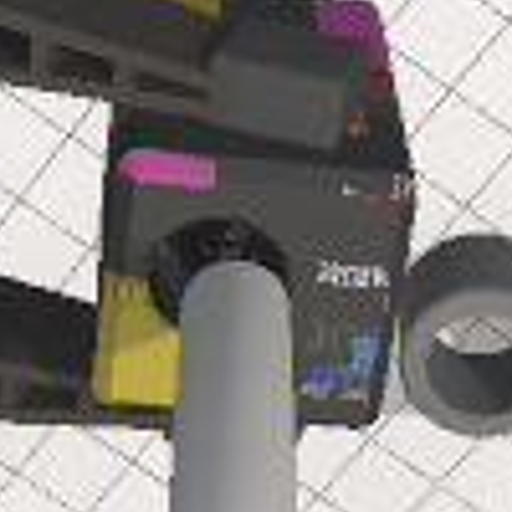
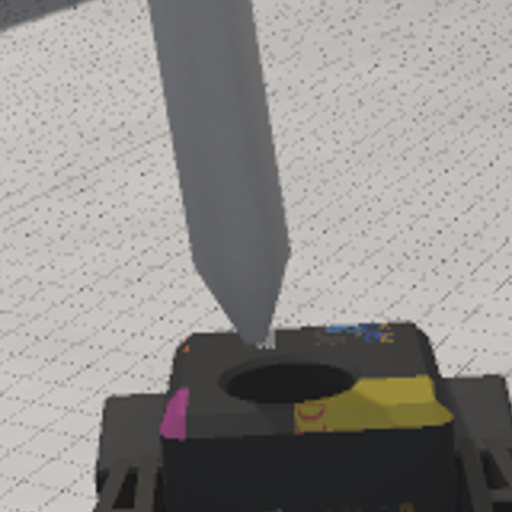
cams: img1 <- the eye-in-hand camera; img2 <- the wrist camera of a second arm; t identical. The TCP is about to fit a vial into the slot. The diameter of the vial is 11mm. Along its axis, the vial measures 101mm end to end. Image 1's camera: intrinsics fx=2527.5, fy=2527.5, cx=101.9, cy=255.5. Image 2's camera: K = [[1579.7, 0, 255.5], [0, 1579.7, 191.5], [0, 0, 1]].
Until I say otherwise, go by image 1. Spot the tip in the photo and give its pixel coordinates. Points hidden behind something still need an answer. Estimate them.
(235, 274)

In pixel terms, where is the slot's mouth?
(216, 284)

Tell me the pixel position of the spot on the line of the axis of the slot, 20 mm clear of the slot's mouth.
(220, 377)

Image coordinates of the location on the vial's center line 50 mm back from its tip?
(233, 490)

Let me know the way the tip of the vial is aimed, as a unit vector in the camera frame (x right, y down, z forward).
[0.05, -0.37, 0.93]

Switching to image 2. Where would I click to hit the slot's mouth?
(289, 377)

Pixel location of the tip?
(255, 339)

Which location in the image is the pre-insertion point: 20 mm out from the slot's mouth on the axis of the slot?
(279, 205)

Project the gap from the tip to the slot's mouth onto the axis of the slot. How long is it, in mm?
4 mm

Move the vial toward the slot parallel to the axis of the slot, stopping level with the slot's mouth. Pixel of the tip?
(258, 375)

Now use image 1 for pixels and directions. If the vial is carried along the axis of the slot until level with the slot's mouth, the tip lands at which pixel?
(234, 256)

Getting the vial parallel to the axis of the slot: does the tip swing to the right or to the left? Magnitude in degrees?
left, 1.5°

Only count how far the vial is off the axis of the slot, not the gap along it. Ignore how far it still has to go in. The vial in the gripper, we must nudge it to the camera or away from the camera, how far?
Away from the camera, 3 mm.

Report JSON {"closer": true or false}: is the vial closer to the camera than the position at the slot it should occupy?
{"closer": true}

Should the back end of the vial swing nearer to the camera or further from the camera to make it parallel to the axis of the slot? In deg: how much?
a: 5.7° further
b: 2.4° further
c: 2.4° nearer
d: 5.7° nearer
a

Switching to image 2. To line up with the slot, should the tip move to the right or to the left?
right

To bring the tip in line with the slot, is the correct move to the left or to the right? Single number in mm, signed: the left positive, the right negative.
-4
